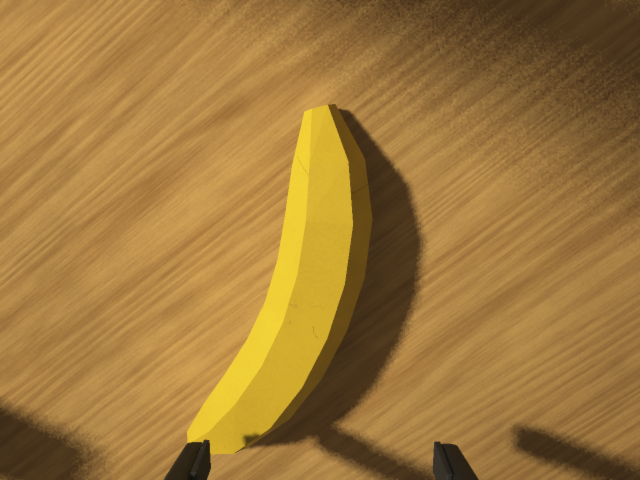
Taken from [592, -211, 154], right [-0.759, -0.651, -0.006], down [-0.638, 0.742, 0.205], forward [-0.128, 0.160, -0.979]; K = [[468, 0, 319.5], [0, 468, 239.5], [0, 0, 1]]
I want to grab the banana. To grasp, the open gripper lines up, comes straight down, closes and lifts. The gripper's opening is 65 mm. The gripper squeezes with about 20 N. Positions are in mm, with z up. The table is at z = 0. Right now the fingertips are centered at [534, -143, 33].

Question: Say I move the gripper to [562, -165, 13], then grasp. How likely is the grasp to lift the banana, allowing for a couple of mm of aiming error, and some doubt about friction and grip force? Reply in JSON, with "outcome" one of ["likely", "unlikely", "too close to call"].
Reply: {"outcome": "too close to call"}
